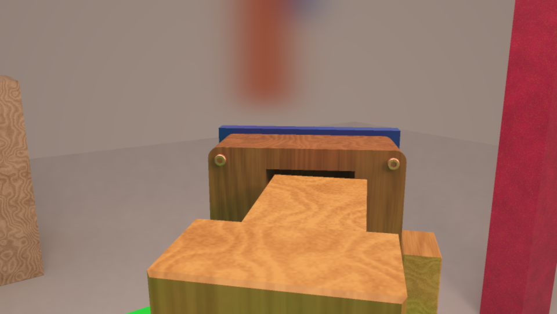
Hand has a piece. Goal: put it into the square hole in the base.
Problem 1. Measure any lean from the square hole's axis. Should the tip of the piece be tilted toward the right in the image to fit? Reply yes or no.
no
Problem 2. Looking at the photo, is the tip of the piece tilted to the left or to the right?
To the right.
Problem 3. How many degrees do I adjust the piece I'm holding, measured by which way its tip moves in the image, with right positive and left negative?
-5.9°
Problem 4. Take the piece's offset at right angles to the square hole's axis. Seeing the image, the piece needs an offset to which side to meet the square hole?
The left
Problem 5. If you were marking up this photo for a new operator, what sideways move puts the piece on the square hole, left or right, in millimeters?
Left, 4 mm
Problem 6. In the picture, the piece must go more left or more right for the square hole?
More left
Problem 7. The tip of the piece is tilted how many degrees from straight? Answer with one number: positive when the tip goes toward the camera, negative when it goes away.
+2.0°
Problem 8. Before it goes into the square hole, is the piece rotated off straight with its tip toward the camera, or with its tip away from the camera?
It's rotated with its tip toward the camera.
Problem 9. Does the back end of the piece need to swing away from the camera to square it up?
No
